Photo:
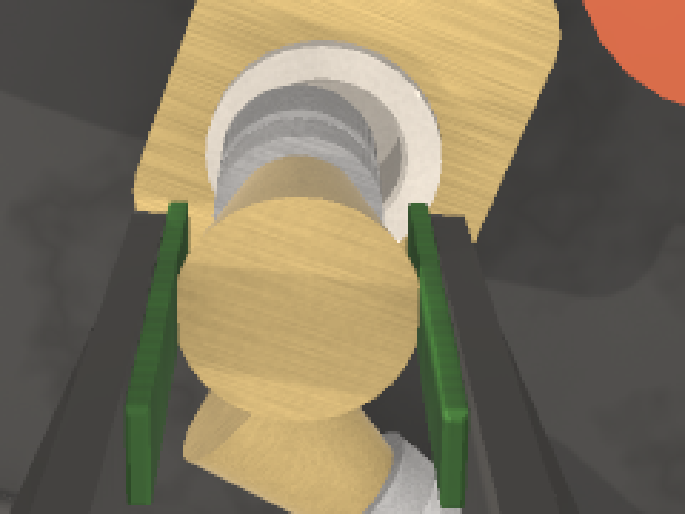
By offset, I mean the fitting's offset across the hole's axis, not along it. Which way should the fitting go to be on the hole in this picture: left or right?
right
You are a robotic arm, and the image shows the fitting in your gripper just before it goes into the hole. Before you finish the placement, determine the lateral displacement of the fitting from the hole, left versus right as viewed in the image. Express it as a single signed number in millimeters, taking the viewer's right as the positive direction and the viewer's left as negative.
-3.2 mm
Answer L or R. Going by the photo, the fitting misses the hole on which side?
L
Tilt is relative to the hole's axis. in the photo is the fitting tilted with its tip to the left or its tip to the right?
left
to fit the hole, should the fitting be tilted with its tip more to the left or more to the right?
right
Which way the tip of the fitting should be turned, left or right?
It should be turned to the right.
